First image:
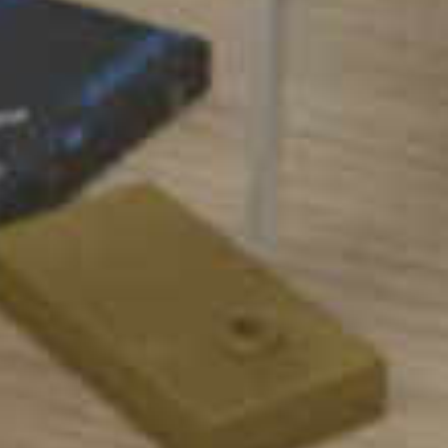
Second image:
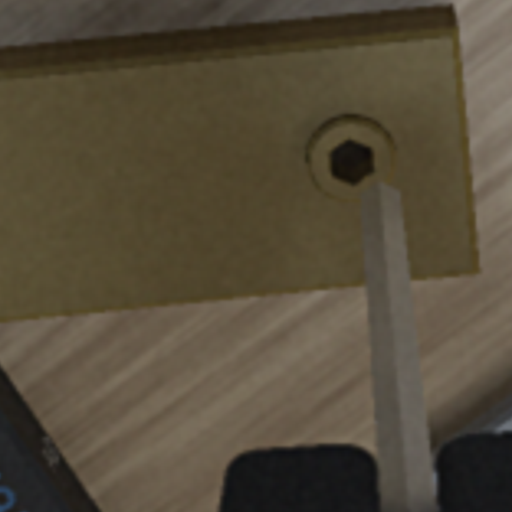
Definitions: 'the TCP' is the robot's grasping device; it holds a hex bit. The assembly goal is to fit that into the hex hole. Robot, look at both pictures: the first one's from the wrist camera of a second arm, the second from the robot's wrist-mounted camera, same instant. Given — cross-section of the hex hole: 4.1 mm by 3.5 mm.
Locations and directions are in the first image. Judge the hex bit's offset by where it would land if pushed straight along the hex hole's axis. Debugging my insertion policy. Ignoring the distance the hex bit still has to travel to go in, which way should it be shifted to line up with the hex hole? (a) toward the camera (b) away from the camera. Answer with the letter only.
b

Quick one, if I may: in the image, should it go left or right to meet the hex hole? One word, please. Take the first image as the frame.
left

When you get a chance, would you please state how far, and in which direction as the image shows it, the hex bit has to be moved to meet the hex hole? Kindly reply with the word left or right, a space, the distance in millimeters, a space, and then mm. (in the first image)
left 1 mm
